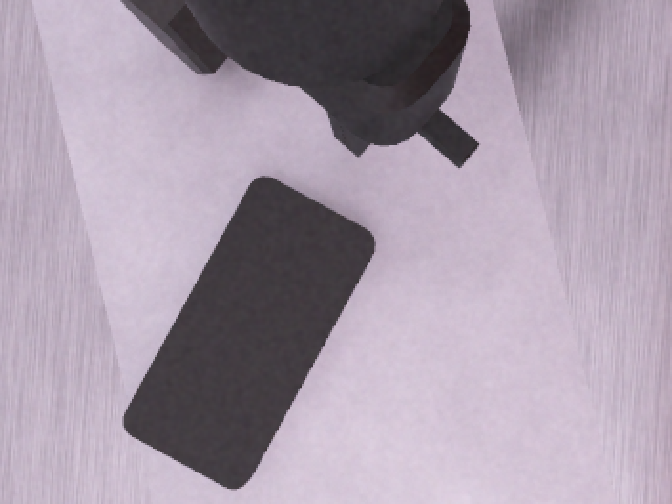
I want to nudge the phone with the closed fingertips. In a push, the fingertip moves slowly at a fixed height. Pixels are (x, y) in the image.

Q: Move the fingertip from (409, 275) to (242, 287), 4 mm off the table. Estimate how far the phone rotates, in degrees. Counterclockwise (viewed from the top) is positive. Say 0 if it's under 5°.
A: 35
